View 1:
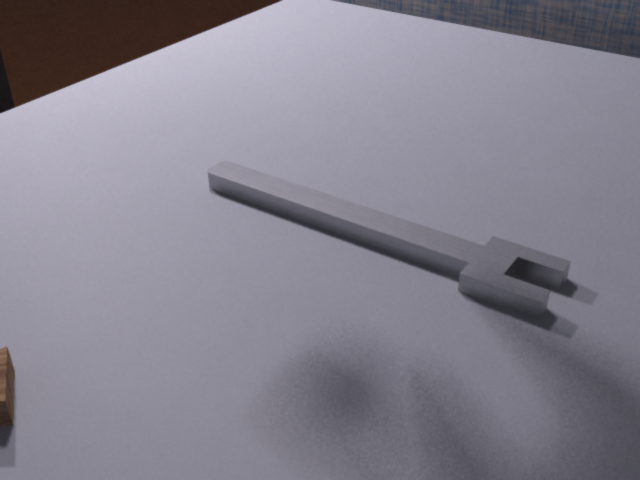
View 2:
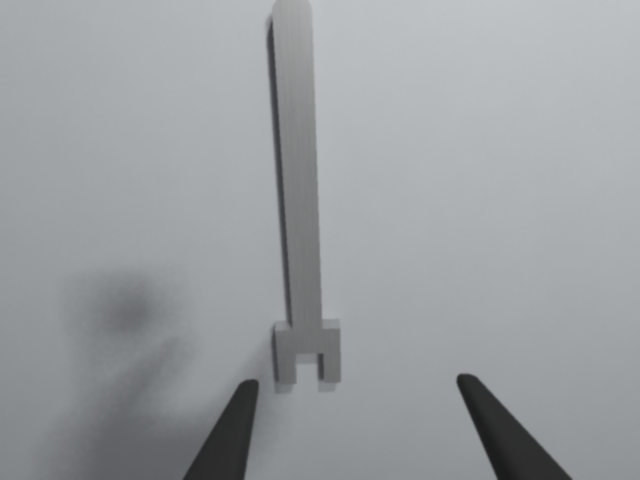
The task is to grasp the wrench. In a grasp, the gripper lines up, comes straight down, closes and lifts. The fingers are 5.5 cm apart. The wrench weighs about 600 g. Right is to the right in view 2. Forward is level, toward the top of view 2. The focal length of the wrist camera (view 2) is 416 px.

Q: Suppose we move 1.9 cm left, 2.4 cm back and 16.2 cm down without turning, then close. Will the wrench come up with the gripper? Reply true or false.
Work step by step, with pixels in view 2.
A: Open fingertips: (261, 241) and (345, 239)
Their height above the table: 0.8 cm
Way in: clear.
The fingers overlap it by 0.4 cm from their tips.
Width at the pads: 2.0 cm
Once gripped, the pads press on it head-on.
Weight: about 600 g
Center of mass: (303, 239), 0.2 cm horizontally from the middle of where it's gripped
The pads can hold that.
Answer: true

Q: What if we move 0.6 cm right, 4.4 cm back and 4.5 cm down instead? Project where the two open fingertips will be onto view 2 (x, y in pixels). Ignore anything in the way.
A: (293, 391) and (424, 387)

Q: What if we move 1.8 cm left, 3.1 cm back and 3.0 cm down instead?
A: (225, 395) and (373, 391)

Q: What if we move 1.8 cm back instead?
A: (262, 432) and (448, 427)

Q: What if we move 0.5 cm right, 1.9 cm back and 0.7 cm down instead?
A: (281, 415) and (457, 410)
